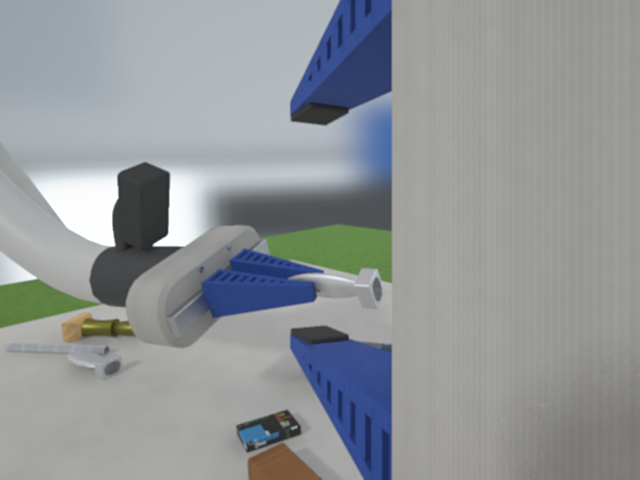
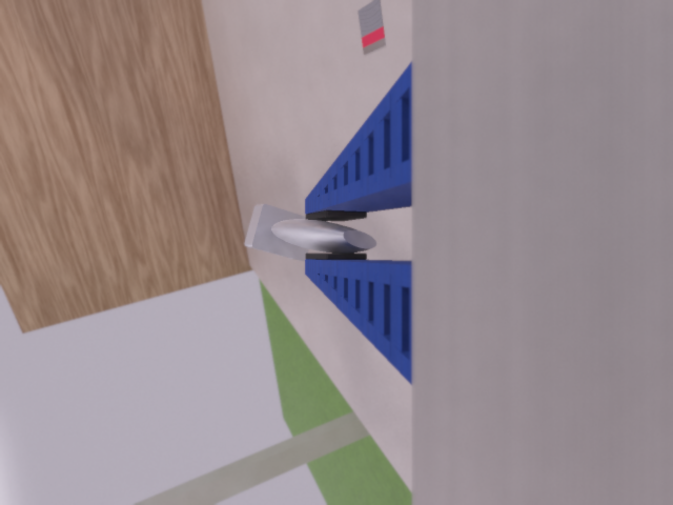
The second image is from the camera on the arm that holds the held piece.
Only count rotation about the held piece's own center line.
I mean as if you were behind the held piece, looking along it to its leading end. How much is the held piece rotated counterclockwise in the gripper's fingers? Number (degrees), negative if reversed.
-15

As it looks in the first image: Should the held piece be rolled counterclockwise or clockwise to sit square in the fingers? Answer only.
Clockwise

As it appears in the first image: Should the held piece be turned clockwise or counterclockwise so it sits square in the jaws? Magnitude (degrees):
15° clockwise

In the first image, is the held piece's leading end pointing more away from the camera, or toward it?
Toward

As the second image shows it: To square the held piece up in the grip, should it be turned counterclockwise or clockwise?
Counterclockwise
